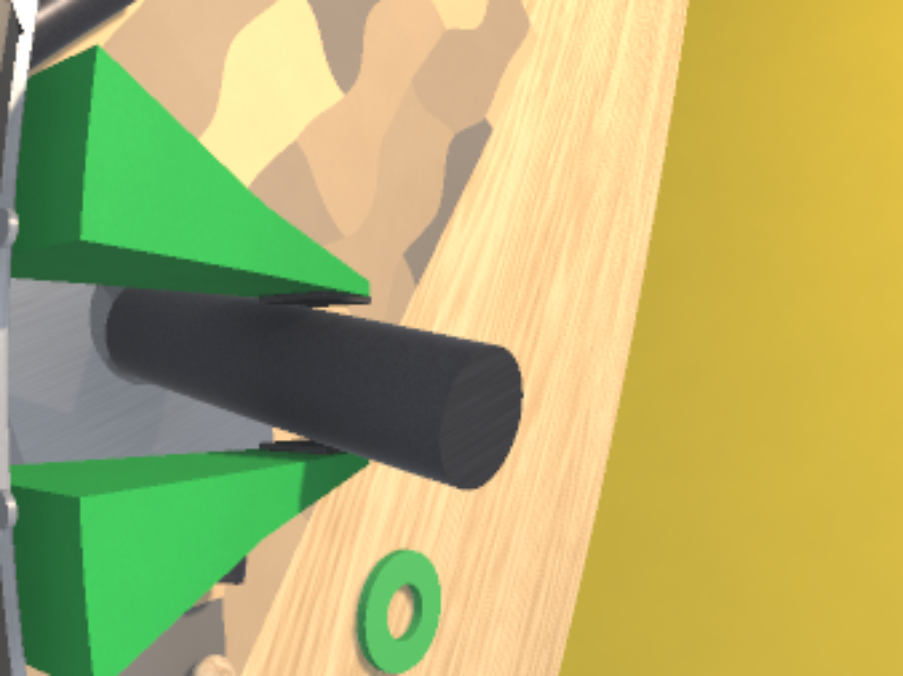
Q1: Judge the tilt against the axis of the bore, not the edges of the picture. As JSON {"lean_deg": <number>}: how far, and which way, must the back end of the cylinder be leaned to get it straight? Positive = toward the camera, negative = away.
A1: {"lean_deg": -2}
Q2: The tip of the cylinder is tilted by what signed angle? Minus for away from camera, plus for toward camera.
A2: -2°
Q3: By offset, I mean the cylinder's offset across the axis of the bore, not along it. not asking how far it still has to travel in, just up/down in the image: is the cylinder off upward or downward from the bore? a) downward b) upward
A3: a
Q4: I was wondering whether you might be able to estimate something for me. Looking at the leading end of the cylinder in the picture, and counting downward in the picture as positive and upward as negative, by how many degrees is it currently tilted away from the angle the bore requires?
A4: -11°
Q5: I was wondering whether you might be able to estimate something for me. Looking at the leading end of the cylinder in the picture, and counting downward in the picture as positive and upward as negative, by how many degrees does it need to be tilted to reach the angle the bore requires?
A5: +11°
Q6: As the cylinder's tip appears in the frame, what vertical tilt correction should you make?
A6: Tip tilted down
